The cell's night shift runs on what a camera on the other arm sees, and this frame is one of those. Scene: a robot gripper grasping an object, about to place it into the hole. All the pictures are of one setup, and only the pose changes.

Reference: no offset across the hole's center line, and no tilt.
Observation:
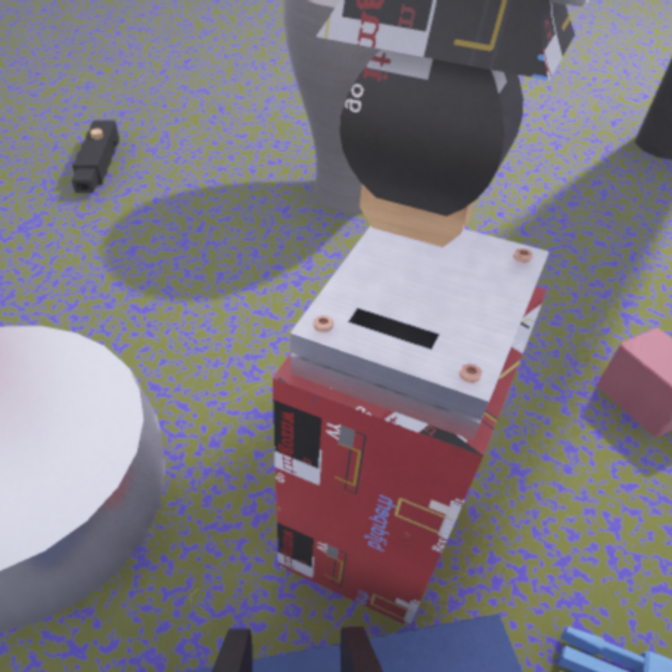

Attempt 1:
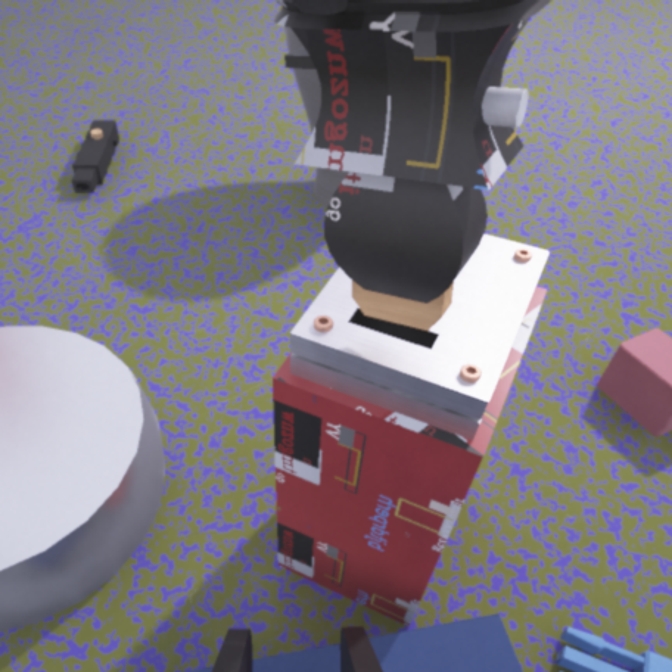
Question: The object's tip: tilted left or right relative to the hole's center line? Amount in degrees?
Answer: 7° right
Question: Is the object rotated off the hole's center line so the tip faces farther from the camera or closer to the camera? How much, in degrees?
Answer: 5° closer

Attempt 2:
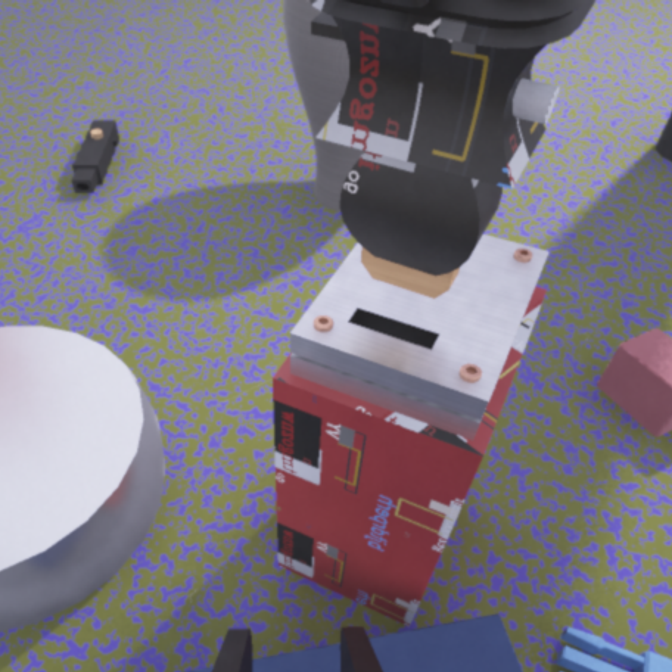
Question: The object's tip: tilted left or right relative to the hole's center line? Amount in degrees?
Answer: 1° right
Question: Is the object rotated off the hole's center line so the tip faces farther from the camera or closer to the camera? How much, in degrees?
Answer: 5° farther

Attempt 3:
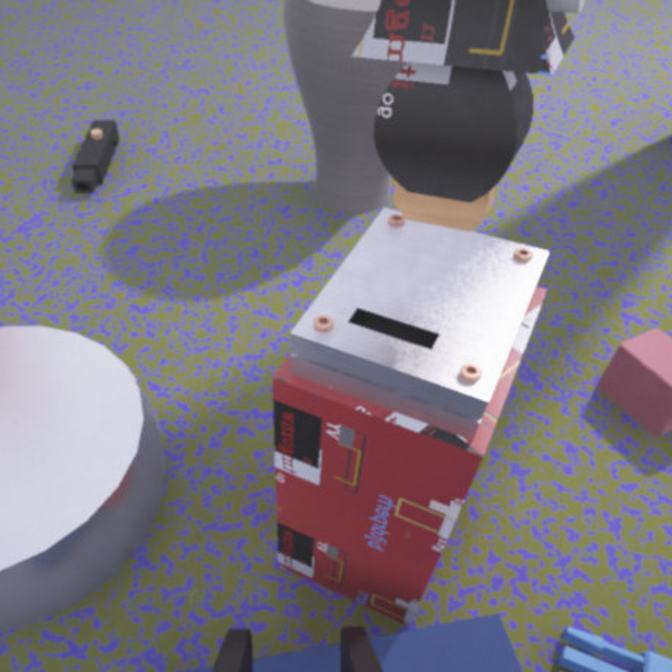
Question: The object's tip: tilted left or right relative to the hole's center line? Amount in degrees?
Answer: 5° right
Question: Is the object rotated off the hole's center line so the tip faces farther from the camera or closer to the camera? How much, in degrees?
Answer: 2° closer

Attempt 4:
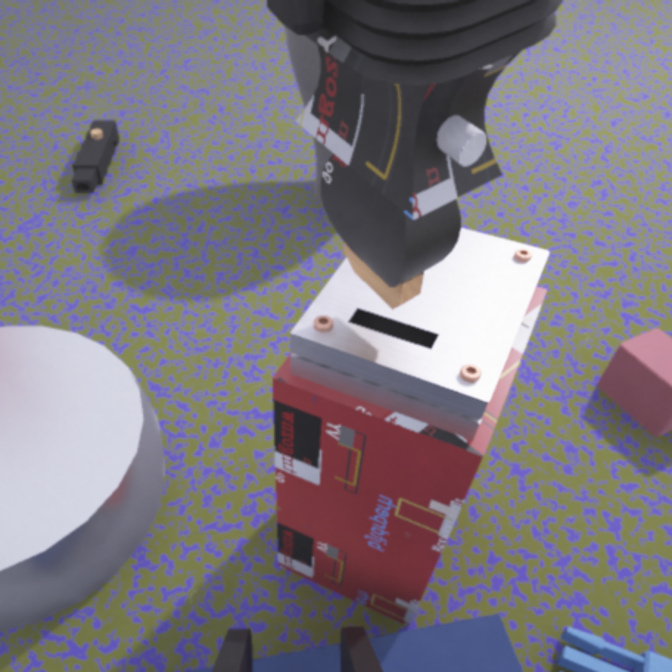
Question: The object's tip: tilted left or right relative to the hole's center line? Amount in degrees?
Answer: 2° right
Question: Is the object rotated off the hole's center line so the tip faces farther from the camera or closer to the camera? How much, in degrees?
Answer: 7° farther

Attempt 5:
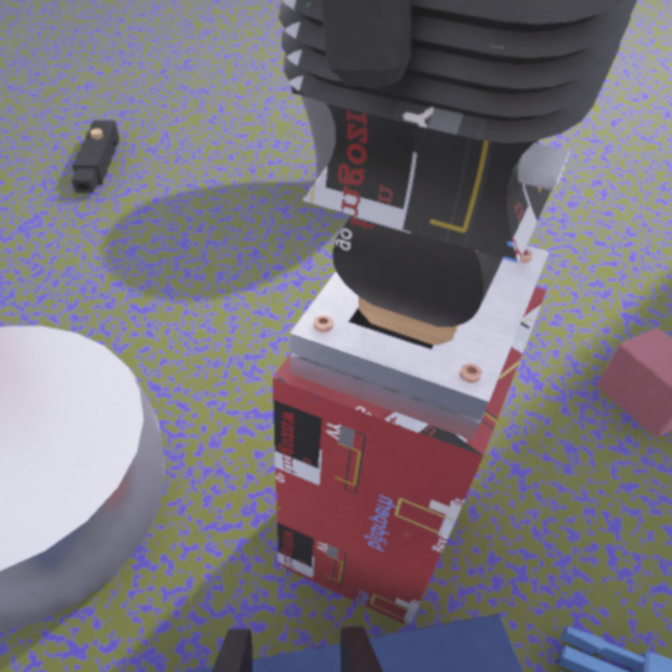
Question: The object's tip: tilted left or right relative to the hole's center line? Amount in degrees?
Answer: 2° right
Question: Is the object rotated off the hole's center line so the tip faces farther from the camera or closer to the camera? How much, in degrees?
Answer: 10° farther

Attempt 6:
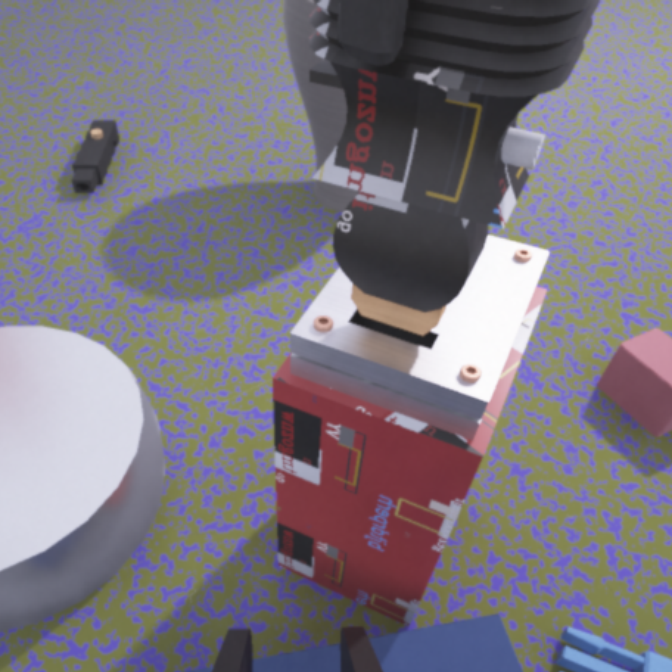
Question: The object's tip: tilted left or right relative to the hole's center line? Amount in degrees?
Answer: 0°
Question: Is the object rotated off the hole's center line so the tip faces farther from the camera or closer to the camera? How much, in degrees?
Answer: 0°
